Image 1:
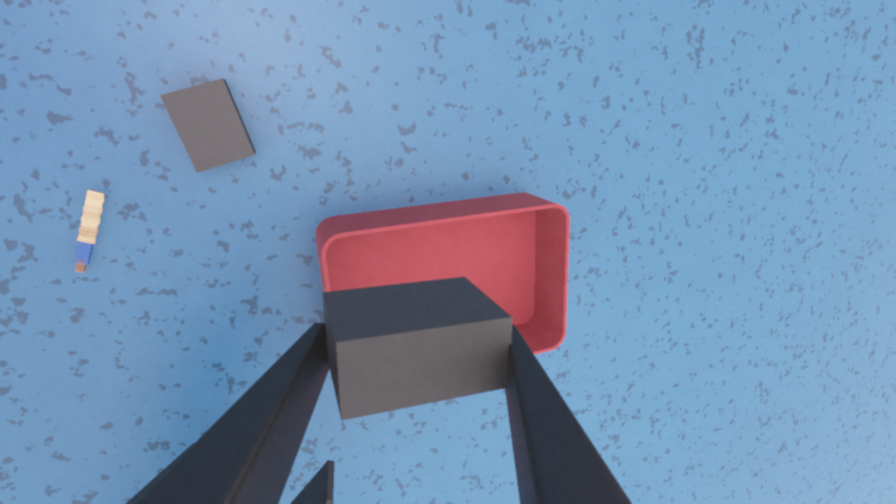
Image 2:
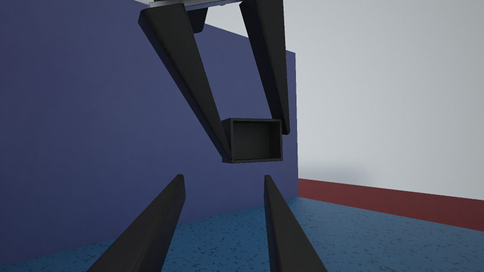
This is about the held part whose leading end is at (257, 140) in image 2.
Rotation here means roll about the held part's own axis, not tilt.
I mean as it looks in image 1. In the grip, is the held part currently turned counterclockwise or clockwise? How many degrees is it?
Counterclockwise, 20°
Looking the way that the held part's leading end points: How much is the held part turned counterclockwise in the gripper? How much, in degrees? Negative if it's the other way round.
20
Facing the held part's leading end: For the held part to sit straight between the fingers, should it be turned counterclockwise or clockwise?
Counterclockwise
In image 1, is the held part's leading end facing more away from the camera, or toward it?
Away
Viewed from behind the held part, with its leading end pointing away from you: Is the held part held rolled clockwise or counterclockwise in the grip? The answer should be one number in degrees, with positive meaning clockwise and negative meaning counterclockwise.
-20
